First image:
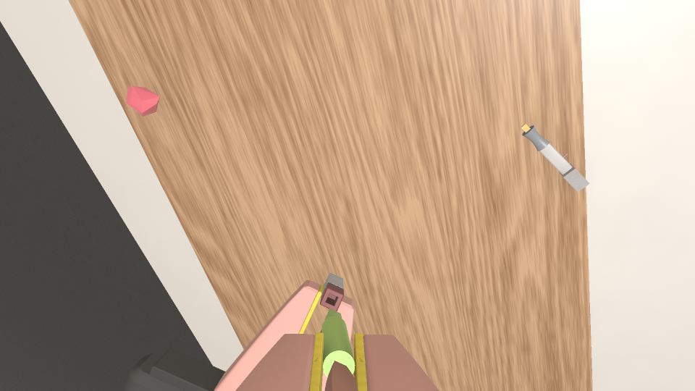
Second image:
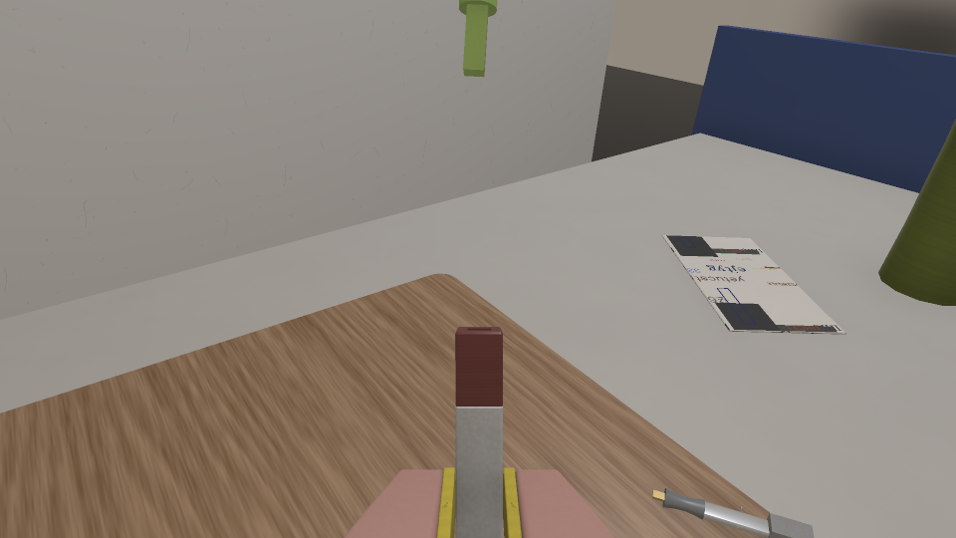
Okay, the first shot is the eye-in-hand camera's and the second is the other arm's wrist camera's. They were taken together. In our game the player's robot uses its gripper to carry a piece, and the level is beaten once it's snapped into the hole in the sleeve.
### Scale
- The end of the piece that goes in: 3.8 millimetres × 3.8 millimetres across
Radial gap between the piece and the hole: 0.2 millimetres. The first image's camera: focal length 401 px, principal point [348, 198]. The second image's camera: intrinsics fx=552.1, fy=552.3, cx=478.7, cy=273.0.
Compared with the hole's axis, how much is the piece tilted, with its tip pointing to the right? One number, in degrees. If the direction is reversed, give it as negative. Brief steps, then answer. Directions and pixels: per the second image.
Tip at [473, 73]
10 mm back along its center line: [477, 18]
If it were straight, that would be at [473, 18]
The difference has a component of 3.4 px to the right
At about 5.45 px/mm, that's 3.4 / 5.45 = 0.6 mm
Its tail end leans asin(0.6 / 10) = 3° that way, so its tip points to the left
Final answer: -3
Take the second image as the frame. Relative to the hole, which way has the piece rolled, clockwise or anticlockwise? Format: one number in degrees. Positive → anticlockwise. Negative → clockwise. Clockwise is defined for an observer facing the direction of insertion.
-1
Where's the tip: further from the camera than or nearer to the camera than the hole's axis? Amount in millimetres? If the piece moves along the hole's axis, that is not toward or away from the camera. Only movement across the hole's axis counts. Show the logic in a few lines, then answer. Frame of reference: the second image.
The second image: tip at [473, 73], hole at [479, 328]
The first image: tip at [332, 316], hole at [331, 299]
Let g be the gap along the axis, d the offset away from the second image's camera, and s the offset to the right in the second image
s ≈ -1.0 mm
In the second image it looks 46.8 mm out along the axis: 0.99 g + 0.12 d = 46.8
In the first image it looks 5.0 mm out along the axis: 0.22 g - 0.93 d + 0.31 s = 5.0
Solving: g = 46.6 mm, d = 5.3 mm
Final answer: Further, 5.3 mm
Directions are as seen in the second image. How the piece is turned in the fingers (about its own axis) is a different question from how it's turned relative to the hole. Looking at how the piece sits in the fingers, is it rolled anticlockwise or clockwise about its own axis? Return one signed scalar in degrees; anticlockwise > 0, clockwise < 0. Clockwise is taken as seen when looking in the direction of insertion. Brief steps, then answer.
Across its tip, its midline runs from [463, 72] to [484, 73]
Square in the fingers, that would run from [464, 71] to [483, 75]
So it's rolled about 25° clockwise
Final answer: -25
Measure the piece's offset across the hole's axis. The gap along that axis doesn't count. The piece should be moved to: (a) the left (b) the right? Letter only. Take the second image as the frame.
b
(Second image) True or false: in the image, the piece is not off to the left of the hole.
False
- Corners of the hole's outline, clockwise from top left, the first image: [329, 293], [338, 297], [334, 306], [325, 302]
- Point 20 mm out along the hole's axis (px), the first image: [330, 311]
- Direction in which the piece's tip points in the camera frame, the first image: [-0.08, 0.00, 1.00]
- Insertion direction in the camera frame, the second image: [0.00, 1.00, 0.02]
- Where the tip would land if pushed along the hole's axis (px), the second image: [473, 325]
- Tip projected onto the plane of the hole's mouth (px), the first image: [334, 287]
